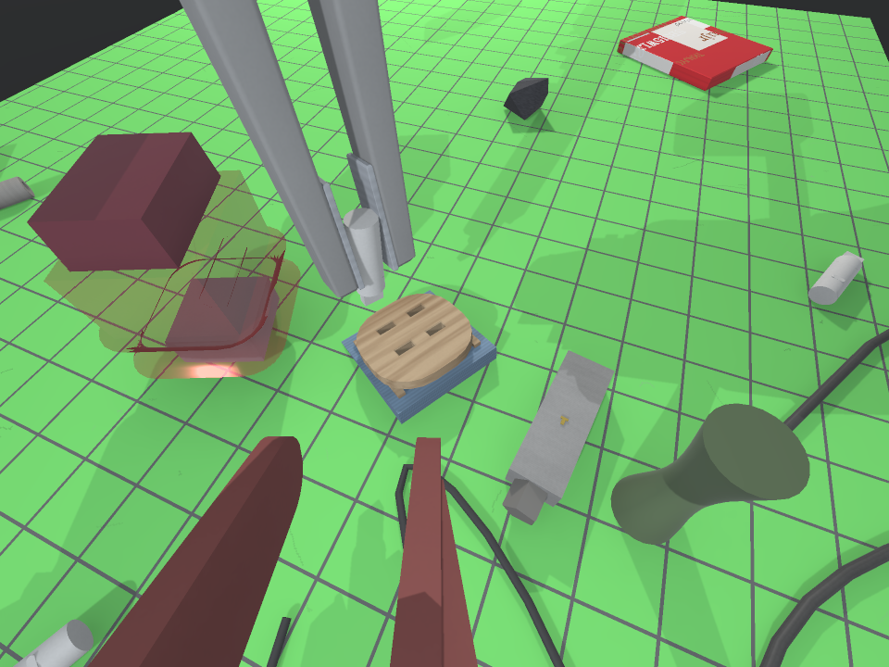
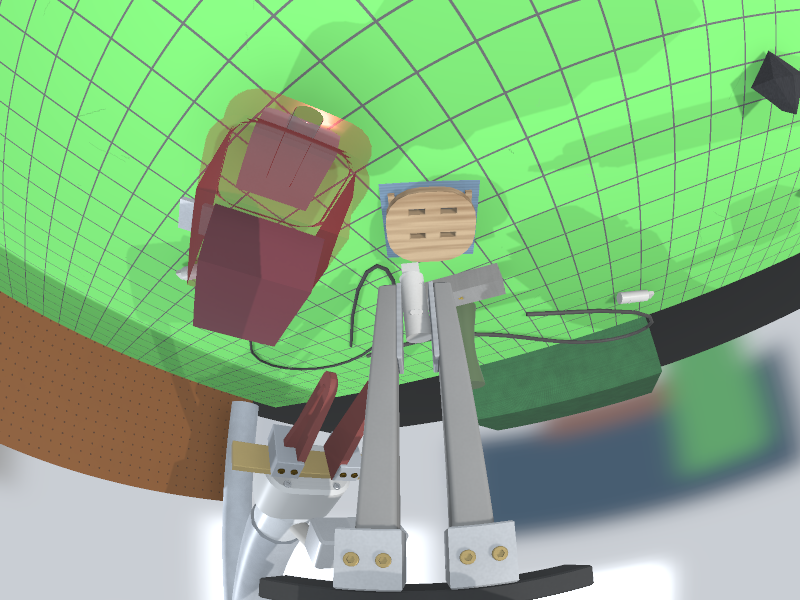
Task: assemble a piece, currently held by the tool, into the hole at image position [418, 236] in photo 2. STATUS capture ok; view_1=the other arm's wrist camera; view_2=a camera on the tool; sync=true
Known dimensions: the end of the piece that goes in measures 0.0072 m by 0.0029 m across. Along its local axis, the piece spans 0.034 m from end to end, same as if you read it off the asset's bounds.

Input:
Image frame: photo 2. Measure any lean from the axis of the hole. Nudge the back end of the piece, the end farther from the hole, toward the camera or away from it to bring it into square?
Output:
Toward the camera
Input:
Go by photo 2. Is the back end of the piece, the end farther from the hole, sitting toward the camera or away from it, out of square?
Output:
Away from it
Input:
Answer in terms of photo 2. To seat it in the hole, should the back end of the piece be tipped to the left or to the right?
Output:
left
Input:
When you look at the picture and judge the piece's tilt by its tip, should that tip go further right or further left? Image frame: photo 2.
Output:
The tip should go further right.
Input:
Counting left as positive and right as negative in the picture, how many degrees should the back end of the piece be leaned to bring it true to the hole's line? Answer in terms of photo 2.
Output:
4°
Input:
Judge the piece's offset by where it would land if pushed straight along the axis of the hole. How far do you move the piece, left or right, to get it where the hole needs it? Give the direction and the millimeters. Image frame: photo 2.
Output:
4.5 mm right
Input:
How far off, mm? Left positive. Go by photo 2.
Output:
4.5 mm
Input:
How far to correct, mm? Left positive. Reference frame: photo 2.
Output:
-4.5 mm
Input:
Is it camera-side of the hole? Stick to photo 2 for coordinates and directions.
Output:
Yes.
